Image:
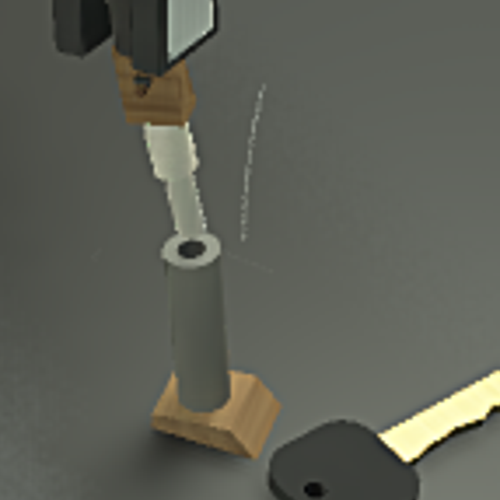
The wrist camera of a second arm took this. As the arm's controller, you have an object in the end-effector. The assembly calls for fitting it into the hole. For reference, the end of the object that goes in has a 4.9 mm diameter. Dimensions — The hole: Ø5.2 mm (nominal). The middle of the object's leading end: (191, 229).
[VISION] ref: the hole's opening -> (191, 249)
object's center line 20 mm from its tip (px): (169, 142)
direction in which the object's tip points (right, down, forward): [0.30, 0.64, 0.71]
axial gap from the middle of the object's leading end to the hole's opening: 5.4 mm
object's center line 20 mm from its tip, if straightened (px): (183, 133)
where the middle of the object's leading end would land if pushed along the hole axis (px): (193, 253)
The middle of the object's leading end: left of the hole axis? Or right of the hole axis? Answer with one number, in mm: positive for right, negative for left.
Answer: 0.3
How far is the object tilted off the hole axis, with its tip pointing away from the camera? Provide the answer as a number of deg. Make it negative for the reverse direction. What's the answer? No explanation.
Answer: 6
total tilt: 9°
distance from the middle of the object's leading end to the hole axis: 1.4 mm
